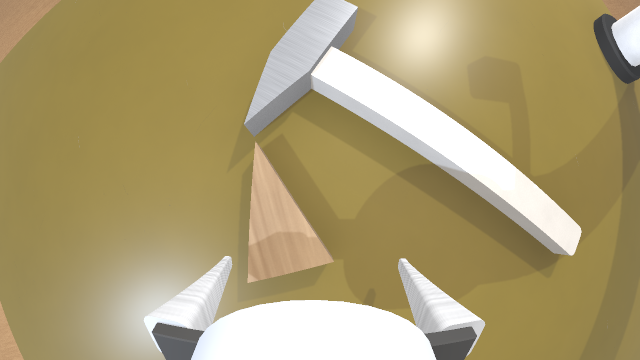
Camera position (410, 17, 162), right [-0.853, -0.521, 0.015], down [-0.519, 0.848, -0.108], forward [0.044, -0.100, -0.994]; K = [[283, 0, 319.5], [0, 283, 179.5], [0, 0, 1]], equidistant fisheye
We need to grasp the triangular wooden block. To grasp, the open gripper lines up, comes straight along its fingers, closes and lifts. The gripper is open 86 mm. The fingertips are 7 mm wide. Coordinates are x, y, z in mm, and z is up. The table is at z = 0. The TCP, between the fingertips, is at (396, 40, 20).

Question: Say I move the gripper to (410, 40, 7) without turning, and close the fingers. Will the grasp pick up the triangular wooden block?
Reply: Yes
